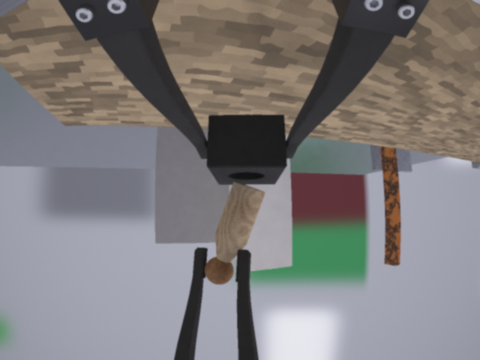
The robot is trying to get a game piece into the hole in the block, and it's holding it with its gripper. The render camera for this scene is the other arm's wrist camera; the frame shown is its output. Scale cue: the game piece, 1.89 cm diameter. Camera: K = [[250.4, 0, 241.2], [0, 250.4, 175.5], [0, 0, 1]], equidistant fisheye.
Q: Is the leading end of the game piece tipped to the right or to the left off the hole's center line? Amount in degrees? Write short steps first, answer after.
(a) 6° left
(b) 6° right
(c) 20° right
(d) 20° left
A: Leading end at (249, 186)
50 mm back along its center line: (220, 267)
If it were straight, that would be at (249, 275)
The difference has a component of 30.1 px to the left
At about 1.77 px/mm, that's 30.1 / 1.77 = 17.0 mm
Its back end leans asin(17.0 / 50) = 20° that way, so its leading end points to the right
Answer: c

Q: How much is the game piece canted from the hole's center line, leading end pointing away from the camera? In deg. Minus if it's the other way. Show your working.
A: If it were straight, the game piece would be seen about 81° from end-on
It's seen about 89° from end-on
Its back end leans 89 - 81 = 8° further from the camera, so its leading end points nearer to the camera
Answer: -8
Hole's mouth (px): (246, 176)
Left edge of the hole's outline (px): (227, 176)
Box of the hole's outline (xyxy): [227, 172, 264, 179]
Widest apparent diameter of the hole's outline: 37 px
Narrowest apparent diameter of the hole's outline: 7 px
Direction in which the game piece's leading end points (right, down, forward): [0.34, -0.94, 0.06]
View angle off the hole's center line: 78°
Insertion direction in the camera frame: [0.00, -0.98, 0.20]
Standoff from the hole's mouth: 4.9 mm
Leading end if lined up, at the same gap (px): (246, 185)
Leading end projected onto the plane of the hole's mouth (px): (249, 178)
